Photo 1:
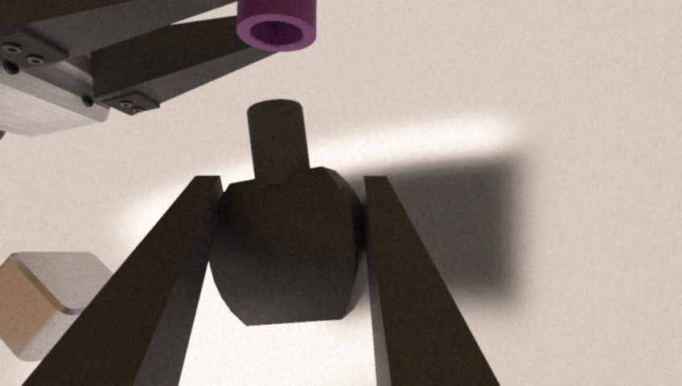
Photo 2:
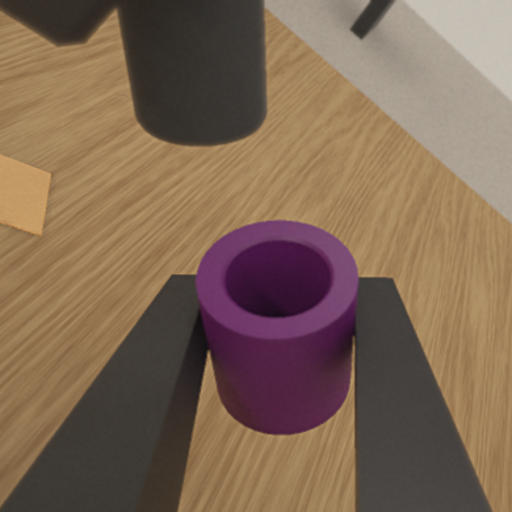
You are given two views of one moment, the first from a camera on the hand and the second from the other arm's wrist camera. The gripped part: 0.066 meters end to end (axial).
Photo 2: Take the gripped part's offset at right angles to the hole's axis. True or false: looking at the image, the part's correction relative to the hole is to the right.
True

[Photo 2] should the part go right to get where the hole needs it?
yes

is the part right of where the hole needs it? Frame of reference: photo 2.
no

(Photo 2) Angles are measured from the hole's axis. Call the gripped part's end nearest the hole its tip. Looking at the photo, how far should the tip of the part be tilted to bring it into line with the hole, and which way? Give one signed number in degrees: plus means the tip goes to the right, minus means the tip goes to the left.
2.3°

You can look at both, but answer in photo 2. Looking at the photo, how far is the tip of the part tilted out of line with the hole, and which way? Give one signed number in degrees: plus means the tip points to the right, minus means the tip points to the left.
-2.3°

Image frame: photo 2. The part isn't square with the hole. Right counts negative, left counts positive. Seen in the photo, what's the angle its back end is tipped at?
-2.3°

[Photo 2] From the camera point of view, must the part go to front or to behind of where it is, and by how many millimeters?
To front, 4.0 mm

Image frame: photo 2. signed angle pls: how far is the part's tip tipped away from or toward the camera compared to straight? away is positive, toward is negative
-7.3°
